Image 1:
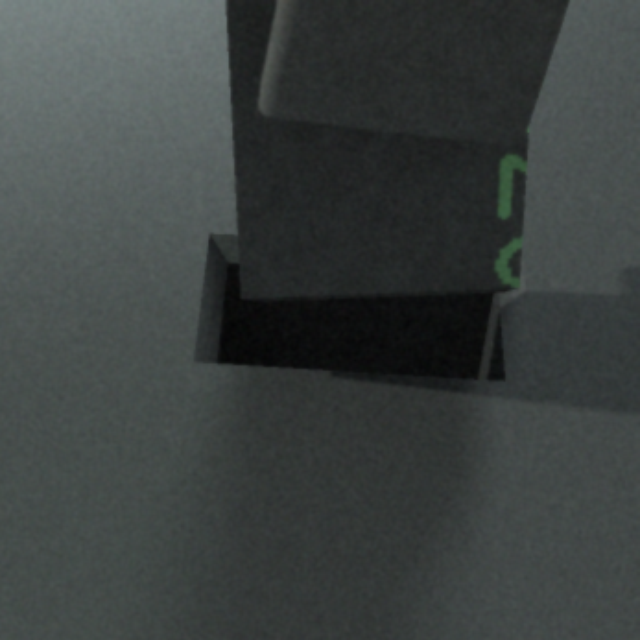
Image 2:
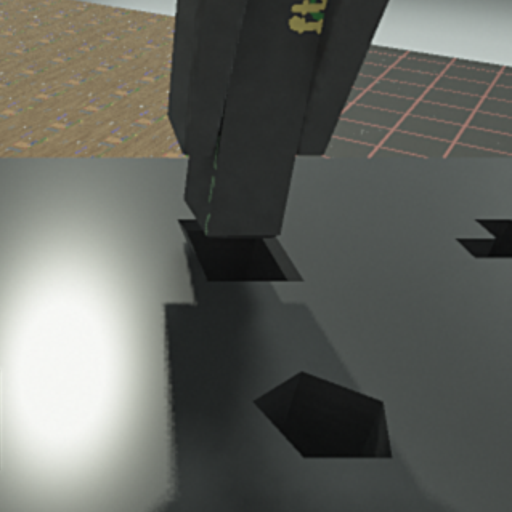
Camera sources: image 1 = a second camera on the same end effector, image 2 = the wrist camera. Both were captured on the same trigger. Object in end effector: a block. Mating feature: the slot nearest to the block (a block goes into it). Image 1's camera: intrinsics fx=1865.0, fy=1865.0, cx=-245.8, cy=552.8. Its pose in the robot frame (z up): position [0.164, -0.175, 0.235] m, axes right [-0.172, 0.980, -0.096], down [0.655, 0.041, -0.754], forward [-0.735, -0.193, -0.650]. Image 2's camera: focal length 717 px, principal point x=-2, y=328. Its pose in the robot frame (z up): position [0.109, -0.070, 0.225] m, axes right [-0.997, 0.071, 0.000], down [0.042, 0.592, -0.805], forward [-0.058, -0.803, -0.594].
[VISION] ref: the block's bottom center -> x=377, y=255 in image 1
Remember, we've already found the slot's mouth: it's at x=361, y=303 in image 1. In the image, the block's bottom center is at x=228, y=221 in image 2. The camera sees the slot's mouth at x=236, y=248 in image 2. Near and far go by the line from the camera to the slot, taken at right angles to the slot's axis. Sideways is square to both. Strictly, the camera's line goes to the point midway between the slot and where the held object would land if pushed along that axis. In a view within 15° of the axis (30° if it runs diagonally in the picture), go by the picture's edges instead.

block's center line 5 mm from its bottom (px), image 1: x=377, y=178
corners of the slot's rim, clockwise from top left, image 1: x=229, y=245, x=500, y=257, x=509, y=368, x=217, y=350
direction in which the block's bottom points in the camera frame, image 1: [0.21, 0.75, 0.63]
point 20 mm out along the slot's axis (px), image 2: x=265, y=118
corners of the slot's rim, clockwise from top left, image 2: x=186, y=222, x=259, y=222, x=292, y=276, x=210, y=276
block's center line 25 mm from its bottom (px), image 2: x=256, y=38
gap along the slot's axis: 4.7 mm
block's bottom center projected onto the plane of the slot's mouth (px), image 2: x=222, y=249
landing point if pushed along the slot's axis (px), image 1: x=367, y=324
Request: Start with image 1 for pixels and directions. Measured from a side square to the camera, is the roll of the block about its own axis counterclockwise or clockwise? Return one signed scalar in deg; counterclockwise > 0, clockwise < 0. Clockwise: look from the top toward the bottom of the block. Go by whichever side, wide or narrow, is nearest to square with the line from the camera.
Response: 0.0
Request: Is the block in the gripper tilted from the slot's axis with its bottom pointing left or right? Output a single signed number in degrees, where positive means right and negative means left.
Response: 6.4
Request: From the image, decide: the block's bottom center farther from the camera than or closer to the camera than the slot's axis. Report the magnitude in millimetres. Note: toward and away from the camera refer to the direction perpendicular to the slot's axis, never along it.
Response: closer, 2.2 mm
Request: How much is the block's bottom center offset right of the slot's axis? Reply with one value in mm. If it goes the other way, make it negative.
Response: 0.5
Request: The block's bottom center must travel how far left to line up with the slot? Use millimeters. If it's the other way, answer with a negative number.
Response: 0.5
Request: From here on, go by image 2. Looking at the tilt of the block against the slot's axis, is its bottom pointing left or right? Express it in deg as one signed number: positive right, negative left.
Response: 3.0
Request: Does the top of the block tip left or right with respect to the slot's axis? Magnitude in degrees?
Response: left, 3.0°
